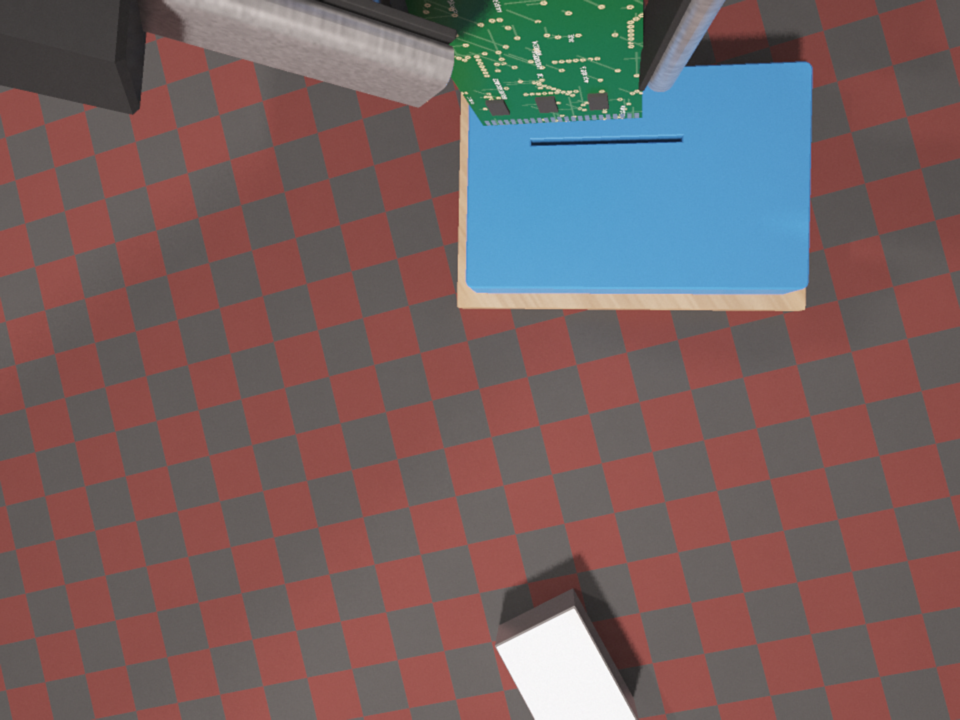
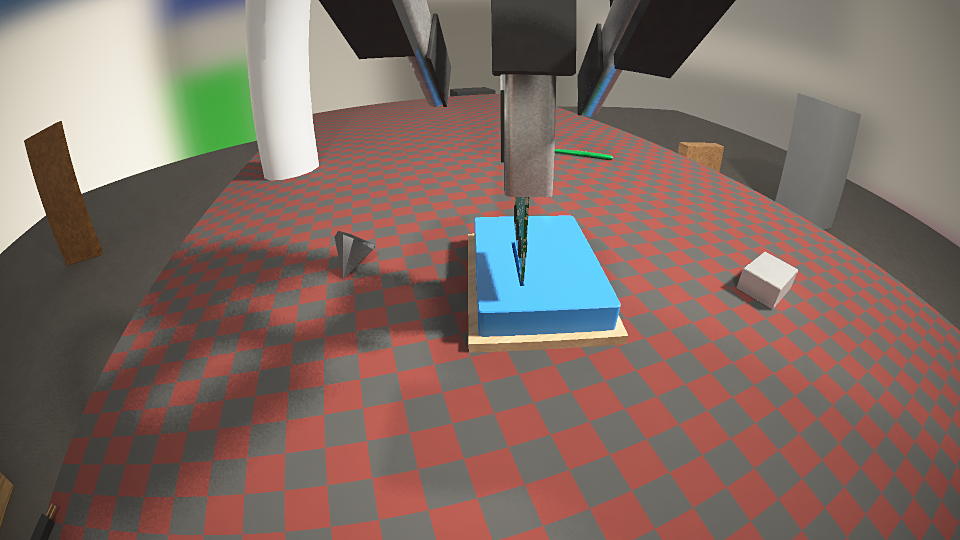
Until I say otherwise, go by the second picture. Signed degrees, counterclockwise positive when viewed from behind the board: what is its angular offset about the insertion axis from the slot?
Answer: -2
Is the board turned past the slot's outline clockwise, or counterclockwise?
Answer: clockwise
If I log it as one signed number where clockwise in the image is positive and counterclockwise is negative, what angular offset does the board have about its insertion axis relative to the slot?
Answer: 2°
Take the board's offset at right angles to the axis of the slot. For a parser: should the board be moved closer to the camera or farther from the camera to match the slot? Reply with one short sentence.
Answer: It should be moved farther from the camera.
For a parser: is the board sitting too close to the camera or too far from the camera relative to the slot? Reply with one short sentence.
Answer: It is too close to the camera.
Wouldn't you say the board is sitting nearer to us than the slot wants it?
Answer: Yes
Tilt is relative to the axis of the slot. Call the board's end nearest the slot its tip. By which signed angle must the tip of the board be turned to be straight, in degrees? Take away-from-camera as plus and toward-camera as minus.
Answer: -8°
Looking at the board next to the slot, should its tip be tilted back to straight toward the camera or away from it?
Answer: Its tip should be tilted back toward the camera.
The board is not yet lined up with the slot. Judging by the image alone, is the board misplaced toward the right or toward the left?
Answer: Toward the right
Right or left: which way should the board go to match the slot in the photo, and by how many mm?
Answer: Left, 0.7 mm
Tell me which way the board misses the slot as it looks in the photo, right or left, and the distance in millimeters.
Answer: Right, 0.7 millimeters
